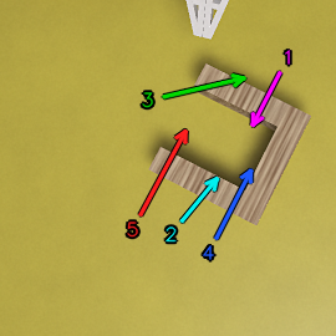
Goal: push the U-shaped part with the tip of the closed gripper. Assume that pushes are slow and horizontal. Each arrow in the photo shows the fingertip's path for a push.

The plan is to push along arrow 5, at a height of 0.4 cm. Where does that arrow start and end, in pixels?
From [140, 214] to [185, 131]

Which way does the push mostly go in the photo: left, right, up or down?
up

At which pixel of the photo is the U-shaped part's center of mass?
[241, 149]

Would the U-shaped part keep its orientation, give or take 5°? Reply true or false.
false
